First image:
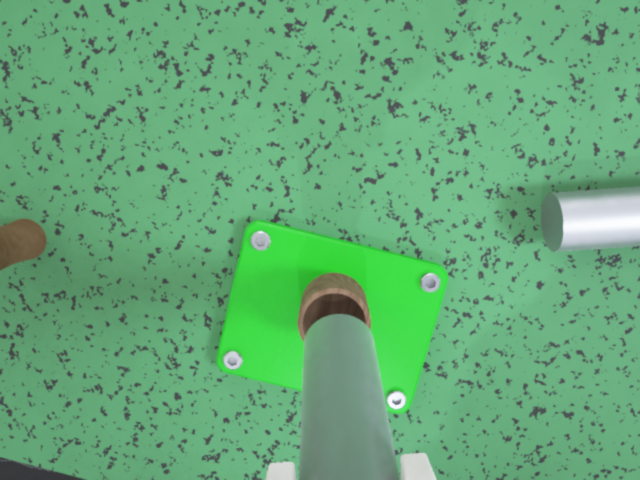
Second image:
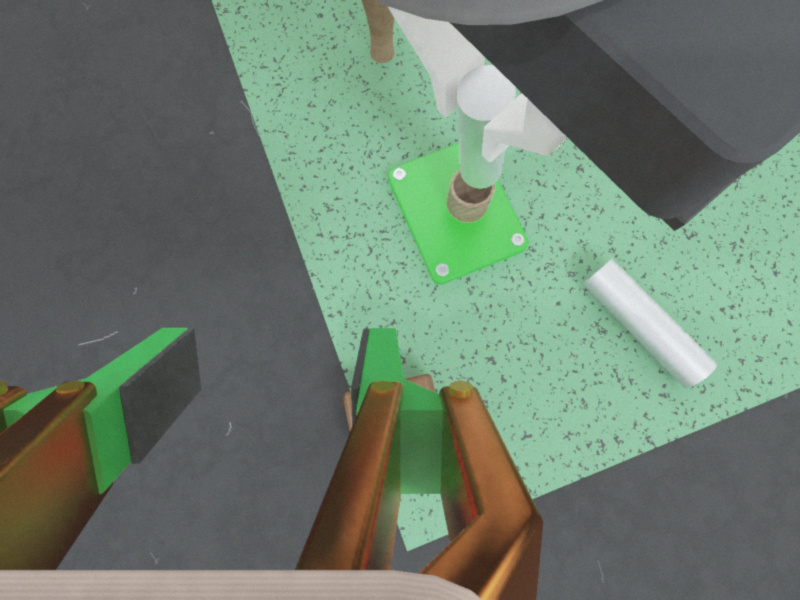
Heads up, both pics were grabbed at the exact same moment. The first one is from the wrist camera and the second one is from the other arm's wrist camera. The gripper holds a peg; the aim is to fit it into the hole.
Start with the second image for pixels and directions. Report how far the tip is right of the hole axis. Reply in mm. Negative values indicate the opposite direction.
1.1

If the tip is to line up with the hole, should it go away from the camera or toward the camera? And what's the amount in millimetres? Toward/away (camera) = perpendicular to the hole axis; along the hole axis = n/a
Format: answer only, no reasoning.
Away, 0.3 mm

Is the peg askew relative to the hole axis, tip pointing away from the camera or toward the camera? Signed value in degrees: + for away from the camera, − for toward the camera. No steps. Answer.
10

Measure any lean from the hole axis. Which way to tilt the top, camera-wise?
Away from the camera.

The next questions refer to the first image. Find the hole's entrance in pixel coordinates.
[334, 323]

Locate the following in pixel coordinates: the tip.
[338, 345]

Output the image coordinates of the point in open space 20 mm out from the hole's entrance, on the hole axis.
[334, 350]

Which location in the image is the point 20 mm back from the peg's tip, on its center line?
[342, 394]

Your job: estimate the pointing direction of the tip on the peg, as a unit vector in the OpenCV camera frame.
[-0.01, -0.35, 0.94]

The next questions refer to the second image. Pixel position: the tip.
[480, 168]

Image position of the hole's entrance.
[472, 185]

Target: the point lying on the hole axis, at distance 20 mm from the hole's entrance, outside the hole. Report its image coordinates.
[479, 164]

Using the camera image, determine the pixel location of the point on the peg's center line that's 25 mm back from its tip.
[482, 144]

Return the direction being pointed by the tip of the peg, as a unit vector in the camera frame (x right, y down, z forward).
[0.13, 0.10, 0.99]

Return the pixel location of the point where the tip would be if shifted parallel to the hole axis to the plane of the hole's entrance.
[474, 187]

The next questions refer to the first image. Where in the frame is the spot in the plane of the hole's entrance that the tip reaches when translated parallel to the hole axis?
[338, 322]
